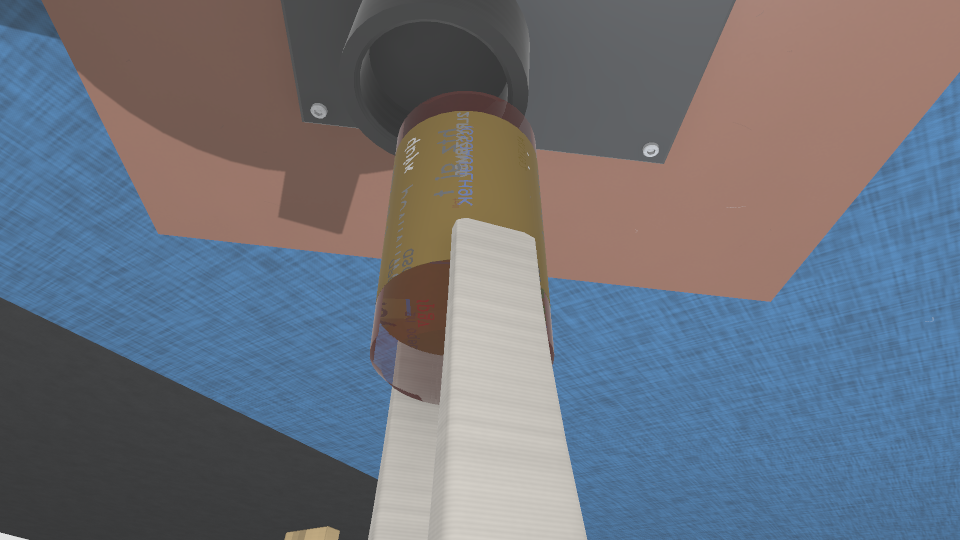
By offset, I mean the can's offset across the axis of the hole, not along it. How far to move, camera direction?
7.0 mm toward the camera.
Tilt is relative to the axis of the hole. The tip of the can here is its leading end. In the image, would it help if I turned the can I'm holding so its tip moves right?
Yes
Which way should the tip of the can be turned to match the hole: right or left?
Right
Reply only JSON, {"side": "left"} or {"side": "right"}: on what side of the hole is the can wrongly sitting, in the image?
{"side": "right"}
